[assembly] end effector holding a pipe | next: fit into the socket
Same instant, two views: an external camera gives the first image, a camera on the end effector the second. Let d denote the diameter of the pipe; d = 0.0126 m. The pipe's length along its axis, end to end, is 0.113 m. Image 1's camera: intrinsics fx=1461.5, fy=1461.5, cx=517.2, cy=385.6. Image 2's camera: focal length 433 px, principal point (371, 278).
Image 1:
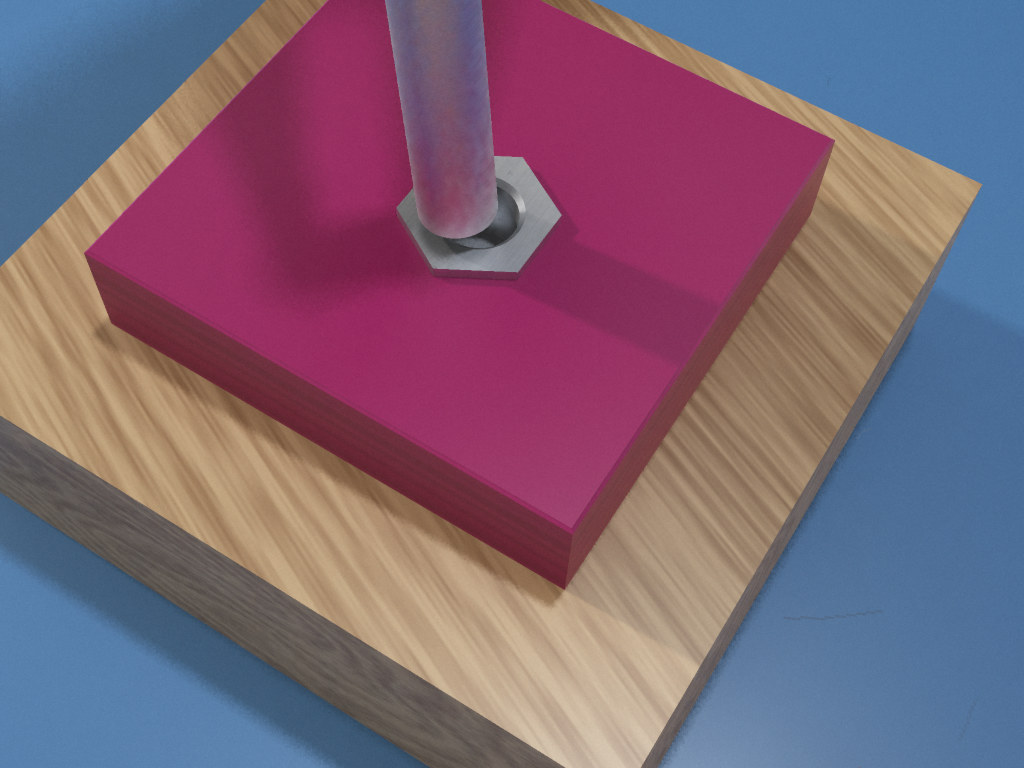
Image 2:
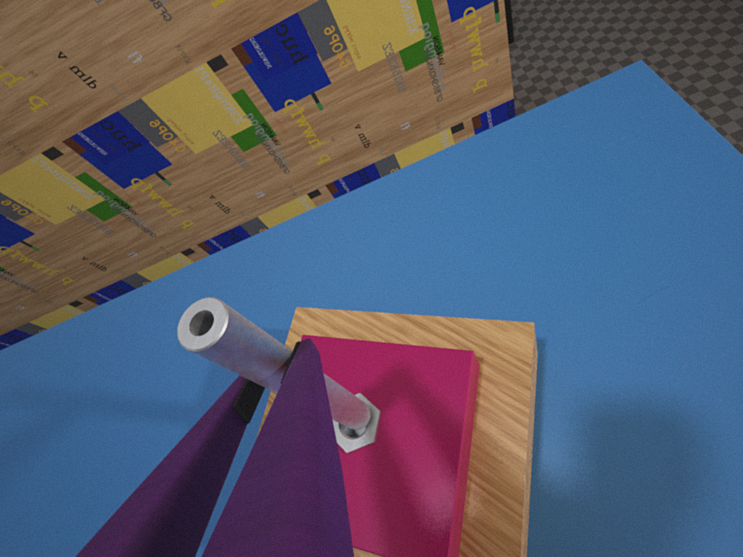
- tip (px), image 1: (457, 206)
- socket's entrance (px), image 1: (479, 211)
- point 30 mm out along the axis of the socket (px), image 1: (480, 80)
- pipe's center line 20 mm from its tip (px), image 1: (447, 116)
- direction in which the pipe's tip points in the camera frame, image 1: [0.04, 0.55, 0.83]
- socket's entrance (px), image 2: (353, 422)
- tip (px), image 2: (356, 414)
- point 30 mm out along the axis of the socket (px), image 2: (323, 407)
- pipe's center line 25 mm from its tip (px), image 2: (337, 403)
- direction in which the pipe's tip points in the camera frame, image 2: [0.27, 0.45, 0.85]
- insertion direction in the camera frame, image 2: [0.35, 0.46, 0.82]
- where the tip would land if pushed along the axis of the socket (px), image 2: (359, 416)
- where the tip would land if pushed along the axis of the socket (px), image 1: (457, 218)
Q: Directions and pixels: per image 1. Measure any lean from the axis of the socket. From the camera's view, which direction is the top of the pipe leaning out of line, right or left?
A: Left
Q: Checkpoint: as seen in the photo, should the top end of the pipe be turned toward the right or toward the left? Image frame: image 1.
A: right
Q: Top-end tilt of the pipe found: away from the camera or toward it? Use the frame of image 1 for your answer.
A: The top end is tilted 3° away from the camera.
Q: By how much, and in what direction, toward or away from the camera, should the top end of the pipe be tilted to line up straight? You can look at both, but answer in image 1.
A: 3° toward the camera
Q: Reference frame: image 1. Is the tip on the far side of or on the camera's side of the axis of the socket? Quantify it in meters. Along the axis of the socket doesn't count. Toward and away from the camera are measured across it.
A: 0.0013 m to the camera's side
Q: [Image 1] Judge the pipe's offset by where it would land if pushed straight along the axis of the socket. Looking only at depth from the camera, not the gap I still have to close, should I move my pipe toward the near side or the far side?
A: Toward the far side.
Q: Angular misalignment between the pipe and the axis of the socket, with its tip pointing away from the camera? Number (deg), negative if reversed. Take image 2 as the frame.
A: 5
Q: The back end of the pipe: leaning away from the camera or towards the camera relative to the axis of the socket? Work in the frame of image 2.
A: towards
